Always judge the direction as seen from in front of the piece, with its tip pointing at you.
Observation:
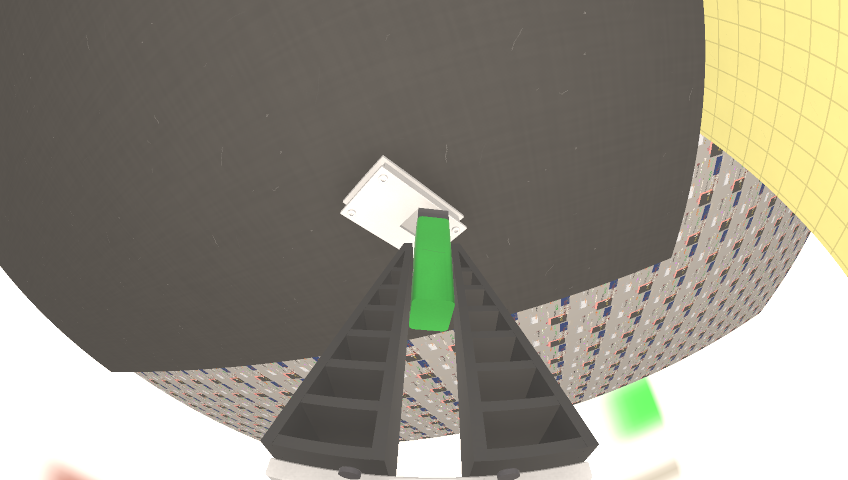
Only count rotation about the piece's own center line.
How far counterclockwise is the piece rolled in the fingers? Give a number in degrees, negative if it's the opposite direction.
7.1
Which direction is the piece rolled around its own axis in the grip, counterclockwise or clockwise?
counterclockwise
